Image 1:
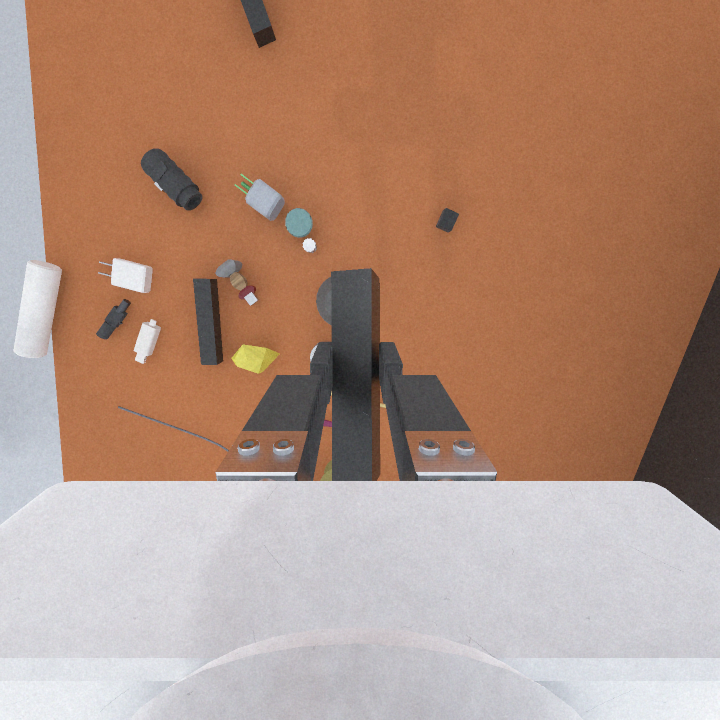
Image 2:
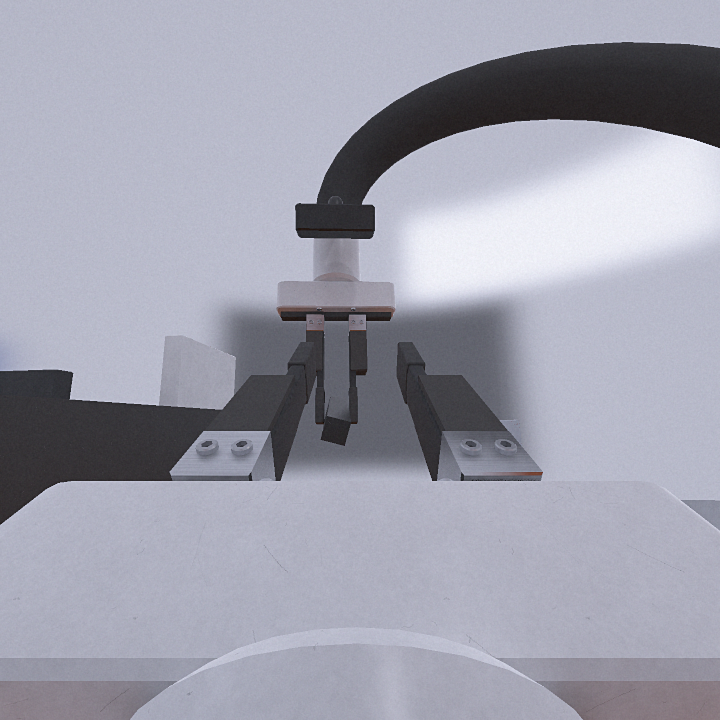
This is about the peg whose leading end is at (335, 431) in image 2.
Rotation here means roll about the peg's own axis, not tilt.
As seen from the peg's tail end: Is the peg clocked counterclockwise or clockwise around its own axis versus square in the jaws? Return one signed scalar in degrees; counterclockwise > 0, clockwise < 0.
+16

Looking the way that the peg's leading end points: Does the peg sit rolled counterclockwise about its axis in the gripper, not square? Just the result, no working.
yes

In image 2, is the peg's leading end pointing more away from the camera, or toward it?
toward

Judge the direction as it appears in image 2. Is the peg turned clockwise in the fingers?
yes

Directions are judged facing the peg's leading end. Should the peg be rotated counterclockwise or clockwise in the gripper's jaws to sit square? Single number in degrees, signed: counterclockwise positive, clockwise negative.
+16
